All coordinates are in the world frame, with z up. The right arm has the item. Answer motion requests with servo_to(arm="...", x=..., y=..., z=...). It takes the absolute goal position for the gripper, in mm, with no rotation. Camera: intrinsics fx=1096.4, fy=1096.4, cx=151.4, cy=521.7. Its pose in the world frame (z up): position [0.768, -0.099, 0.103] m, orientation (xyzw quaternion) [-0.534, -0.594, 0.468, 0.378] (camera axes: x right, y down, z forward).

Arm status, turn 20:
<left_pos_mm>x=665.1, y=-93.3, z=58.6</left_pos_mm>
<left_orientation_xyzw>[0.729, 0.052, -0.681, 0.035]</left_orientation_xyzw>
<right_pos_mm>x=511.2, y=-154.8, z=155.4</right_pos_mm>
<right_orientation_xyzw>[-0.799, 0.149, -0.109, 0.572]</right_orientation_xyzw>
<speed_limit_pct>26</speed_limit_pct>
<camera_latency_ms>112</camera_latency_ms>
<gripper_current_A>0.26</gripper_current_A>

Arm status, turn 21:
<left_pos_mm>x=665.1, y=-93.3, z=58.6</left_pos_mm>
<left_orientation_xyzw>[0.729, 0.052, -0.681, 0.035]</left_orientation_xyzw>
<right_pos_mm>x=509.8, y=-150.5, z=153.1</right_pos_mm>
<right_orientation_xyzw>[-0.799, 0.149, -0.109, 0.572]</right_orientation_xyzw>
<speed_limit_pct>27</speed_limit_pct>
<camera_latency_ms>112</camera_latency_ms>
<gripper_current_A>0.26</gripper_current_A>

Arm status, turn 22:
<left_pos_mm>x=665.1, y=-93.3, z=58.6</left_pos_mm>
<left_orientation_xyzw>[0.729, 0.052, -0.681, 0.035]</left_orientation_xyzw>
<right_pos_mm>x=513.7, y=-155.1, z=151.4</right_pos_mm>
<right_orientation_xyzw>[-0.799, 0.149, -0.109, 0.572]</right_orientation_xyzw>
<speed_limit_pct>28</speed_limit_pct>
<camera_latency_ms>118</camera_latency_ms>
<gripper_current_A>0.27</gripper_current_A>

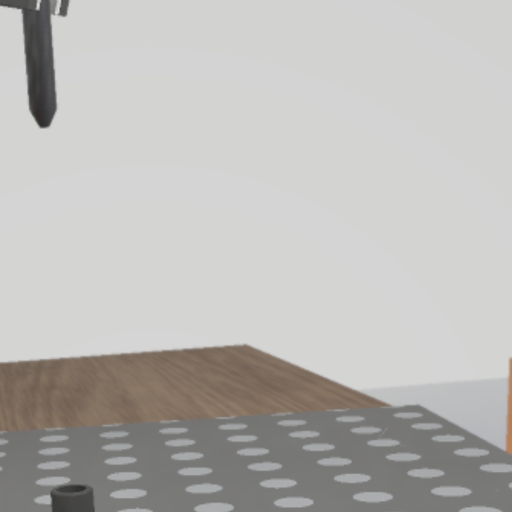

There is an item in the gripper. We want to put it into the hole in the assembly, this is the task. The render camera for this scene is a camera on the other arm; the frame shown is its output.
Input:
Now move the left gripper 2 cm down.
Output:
servo_to(arm="left", x=665.1, y=-93.3, z=38.6)
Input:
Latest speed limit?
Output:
28%
